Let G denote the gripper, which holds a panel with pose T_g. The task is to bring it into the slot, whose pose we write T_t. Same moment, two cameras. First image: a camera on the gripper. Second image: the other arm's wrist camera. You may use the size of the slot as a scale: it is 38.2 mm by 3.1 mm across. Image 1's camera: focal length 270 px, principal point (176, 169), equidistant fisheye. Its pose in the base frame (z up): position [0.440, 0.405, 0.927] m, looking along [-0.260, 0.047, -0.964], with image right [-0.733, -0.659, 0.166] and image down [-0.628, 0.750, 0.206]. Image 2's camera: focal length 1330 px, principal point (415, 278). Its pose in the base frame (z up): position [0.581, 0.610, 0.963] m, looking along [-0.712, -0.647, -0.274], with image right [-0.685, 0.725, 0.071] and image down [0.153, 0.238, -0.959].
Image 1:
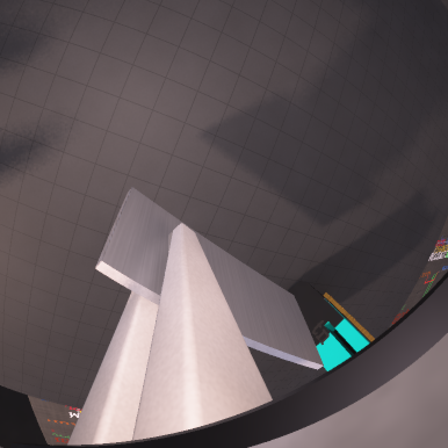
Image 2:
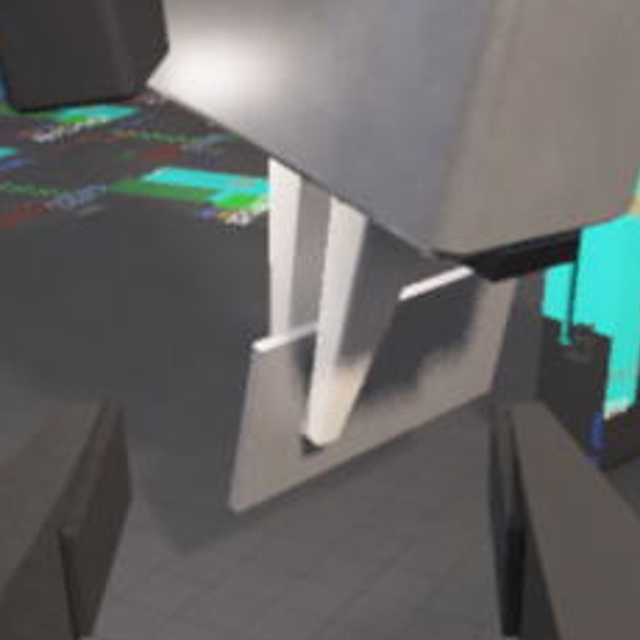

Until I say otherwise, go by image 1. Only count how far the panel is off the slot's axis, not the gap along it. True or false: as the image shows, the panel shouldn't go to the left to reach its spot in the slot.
True
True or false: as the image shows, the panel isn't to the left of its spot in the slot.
False
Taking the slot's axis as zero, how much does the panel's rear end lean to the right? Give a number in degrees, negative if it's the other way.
-4
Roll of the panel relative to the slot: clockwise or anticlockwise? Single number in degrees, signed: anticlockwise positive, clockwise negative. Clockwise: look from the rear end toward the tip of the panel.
-12
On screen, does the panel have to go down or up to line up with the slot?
Down
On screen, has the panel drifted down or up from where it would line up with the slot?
Up
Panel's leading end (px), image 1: (305, 329)
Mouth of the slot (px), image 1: (347, 346)
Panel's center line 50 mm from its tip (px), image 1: (213, 280)
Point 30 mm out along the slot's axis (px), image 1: (323, 332)
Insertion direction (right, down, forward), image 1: [0.73, 0.63, 0.26]
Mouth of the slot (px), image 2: (573, 273)
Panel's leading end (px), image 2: (501, 321)
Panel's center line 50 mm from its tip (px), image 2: (361, 381)
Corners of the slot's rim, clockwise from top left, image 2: (576, 200), (585, 202), (570, 345), (560, 342)
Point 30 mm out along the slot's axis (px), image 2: (498, 292)
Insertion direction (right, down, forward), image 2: [0.69, -0.15, 0.71]
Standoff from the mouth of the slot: 33.0 mm
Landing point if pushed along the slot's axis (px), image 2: (583, 298)
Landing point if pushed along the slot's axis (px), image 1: (334, 345)
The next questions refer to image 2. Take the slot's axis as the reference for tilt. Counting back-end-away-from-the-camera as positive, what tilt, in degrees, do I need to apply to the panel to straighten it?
2 degrees
